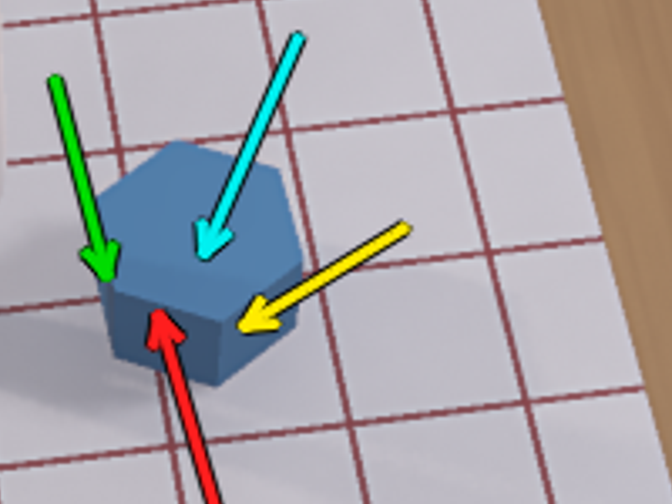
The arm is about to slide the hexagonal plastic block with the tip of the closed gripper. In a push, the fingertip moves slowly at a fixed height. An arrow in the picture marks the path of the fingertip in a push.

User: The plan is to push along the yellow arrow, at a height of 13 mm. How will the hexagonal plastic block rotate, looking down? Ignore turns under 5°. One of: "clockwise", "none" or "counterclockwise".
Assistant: clockwise

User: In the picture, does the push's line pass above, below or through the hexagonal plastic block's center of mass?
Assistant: Below it

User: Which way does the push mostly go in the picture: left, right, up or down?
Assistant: left

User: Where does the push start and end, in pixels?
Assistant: From (404, 228) to (244, 326)
